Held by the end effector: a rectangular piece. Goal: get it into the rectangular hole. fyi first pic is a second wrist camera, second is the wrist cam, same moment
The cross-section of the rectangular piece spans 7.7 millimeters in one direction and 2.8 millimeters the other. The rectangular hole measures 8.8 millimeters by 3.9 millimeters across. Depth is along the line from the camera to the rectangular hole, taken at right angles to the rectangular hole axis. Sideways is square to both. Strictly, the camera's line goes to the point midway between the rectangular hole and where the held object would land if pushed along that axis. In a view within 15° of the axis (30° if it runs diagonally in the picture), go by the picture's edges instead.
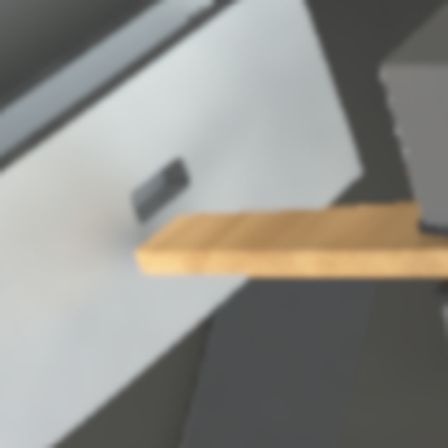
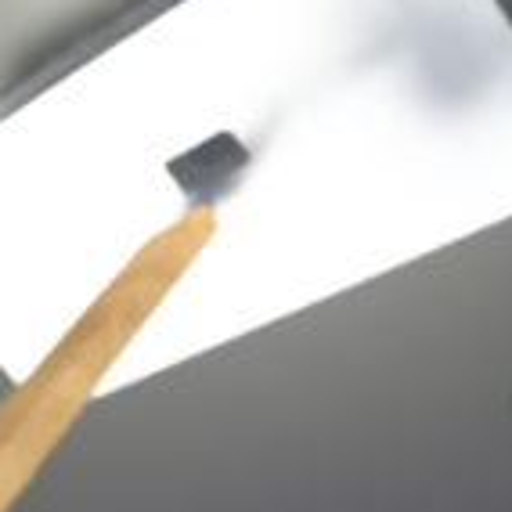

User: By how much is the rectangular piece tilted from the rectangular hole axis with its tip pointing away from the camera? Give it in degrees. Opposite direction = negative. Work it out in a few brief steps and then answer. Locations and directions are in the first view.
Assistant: Tip at [163, 243]
30 mm back along its center line: [379, 239]
If it were straight, that would be at [388, 269]
The difference has a component of 11.0 px closer to the camera
At about 6.78 px/mm, that's 11.0 / 6.78 = 1.6 mm
Its back end leans asin(1.6 / 30) = 3° that way, so its tip points farther from the camera
So: 3

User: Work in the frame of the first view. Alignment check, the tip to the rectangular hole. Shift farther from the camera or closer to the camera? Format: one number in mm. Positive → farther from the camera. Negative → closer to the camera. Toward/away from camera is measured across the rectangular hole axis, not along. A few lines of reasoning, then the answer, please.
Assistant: The first view: tip at [163, 243], rectangular hole at [160, 189]
The second view: tip at [184, 232], rectangular hole at [204, 161]
Let g be the gap along the axis, d the offset away from the first view's camera, and s the offset downward in the first view
s ≈ 5.6 mm
In the first view it looks 0.8 mm out along the axis: 0.67 g + 0.74 d - 0.02 s = 0.8
In the second view it looks 5.9 mm out along the axis: 0.66 g - 0.42 d + 0.63 s = 5.9
Solving: g = 2.8 mm, d = -1.3 mm
So: 1.3

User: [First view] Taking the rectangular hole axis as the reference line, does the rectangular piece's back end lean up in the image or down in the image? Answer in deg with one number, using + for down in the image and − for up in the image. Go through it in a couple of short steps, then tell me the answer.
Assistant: Tip at [163, 243]
30 mm back along its center line: [379, 239]
If it were straight, that would be at [388, 269]
The difference has a component of 29.2 px up in the image
At about 11.64 px/mm, that's 29.2 / 11.64 = 2.5 mm
Its back end leans asin(2.5 / 30) = 5° that way, so its tip points down in the image
So: -5
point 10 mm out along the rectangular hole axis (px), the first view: [226, 194]
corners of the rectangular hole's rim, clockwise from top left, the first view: [127, 195], [180, 153], [192, 184], [140, 227]
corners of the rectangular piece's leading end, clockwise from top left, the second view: [146, 234], [205, 202], [224, 229], [164, 260]
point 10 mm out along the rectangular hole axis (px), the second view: [158, 230]
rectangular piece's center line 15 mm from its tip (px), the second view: [102, 330]
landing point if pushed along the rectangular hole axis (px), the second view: [196, 213]
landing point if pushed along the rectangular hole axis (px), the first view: [146, 241]

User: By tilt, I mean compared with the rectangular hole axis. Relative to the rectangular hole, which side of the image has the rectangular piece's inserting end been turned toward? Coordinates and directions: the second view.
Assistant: Right

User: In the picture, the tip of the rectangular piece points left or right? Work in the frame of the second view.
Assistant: right
